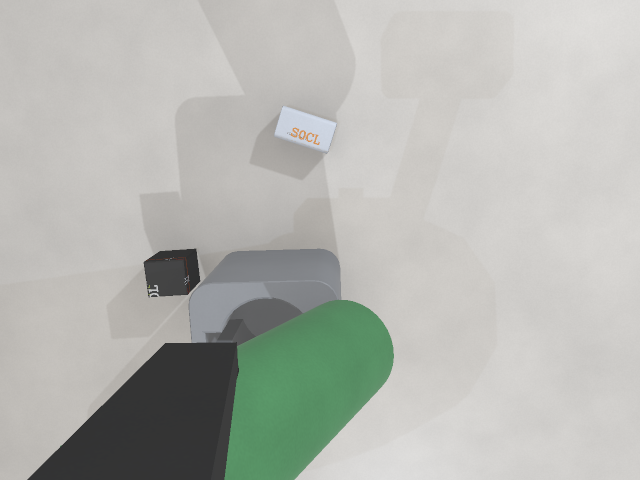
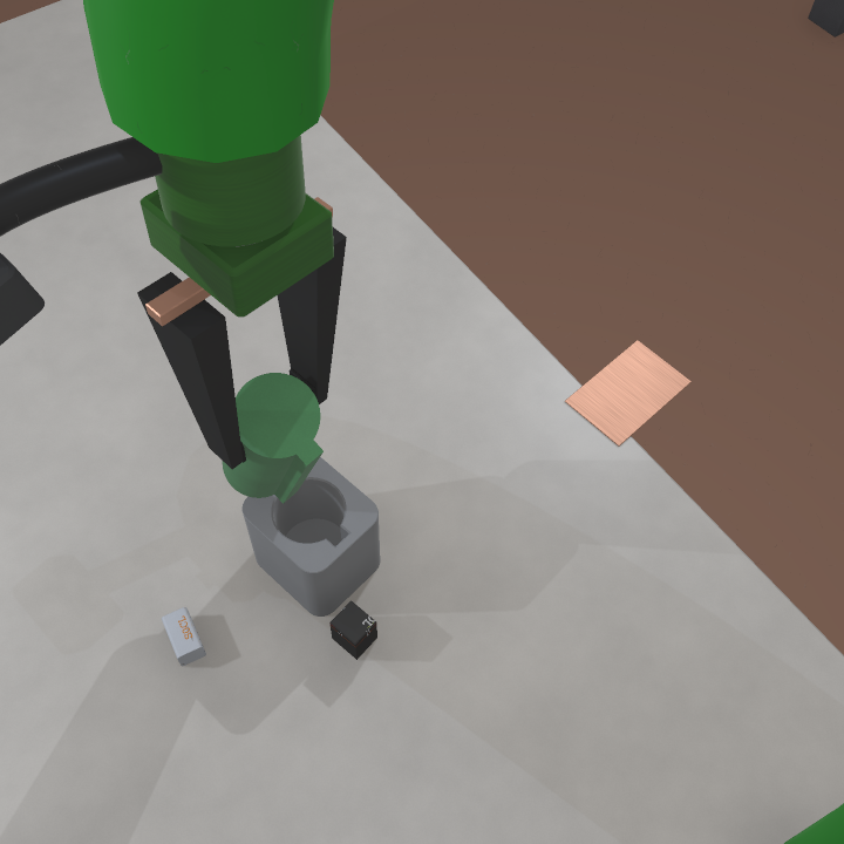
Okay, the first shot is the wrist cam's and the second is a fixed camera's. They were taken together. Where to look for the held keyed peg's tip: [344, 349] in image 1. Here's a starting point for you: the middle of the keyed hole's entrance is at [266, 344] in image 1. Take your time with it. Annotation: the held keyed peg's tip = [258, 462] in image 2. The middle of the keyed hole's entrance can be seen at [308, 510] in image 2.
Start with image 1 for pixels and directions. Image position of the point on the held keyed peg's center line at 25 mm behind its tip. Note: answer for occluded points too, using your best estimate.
[319, 368]

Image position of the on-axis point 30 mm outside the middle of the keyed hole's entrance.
[256, 373]

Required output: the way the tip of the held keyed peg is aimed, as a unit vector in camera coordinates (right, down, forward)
[0.41, -0.10, 0.91]

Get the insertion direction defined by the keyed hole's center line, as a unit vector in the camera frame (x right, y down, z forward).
[0.04, -0.19, 0.98]

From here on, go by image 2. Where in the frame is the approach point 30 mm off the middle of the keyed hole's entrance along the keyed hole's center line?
[304, 484]

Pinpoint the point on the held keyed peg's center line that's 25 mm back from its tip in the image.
[261, 453]

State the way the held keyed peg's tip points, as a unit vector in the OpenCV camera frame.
[-0.22, 0.23, 0.95]

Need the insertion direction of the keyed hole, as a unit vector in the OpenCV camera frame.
[-0.02, 0.54, 0.84]

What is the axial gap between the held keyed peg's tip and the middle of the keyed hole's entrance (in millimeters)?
19

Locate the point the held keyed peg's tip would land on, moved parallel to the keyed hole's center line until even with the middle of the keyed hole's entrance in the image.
[262, 479]

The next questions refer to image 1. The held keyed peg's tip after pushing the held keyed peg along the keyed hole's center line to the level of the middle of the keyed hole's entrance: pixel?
[344, 332]

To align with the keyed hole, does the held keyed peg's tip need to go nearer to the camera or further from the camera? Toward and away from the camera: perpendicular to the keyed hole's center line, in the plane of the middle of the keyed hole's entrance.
further

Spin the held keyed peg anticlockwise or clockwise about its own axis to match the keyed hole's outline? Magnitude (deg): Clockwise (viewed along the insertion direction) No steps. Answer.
1.6 deg anticlockwise

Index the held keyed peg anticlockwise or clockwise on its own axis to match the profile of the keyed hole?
anticlockwise

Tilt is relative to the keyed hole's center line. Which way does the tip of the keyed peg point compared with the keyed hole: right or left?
Right

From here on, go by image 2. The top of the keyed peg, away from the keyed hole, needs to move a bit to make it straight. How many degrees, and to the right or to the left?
7.1° to the left

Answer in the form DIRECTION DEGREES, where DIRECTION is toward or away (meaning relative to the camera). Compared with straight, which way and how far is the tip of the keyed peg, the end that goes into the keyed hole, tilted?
away 21.0

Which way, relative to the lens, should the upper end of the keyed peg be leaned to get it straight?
Away from the lens
